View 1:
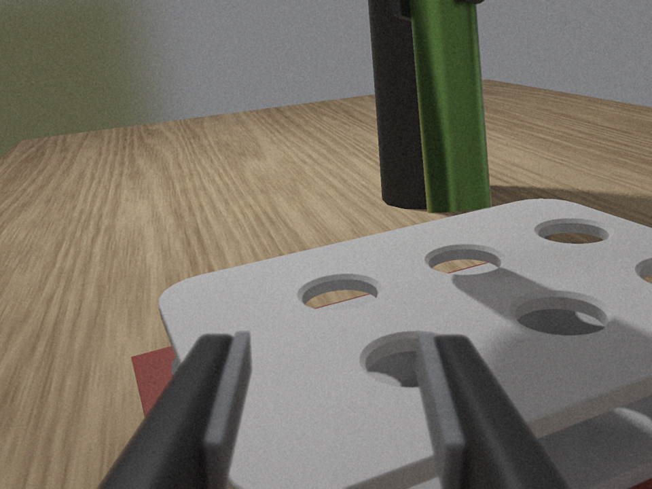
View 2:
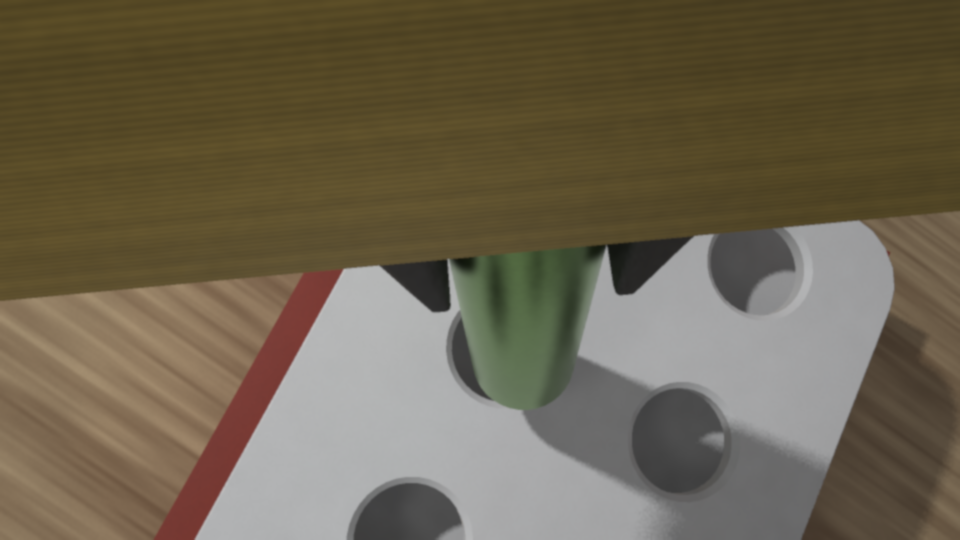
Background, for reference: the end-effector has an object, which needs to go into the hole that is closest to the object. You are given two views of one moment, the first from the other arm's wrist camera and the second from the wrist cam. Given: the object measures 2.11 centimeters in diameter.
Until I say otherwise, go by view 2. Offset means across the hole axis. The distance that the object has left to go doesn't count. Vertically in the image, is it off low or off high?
Low

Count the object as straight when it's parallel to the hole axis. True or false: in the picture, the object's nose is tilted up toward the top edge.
False

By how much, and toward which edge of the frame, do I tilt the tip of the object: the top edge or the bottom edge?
12° toward the top edge

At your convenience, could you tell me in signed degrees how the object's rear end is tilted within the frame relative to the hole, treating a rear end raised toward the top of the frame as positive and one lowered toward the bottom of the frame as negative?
+12°

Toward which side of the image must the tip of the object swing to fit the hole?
Left
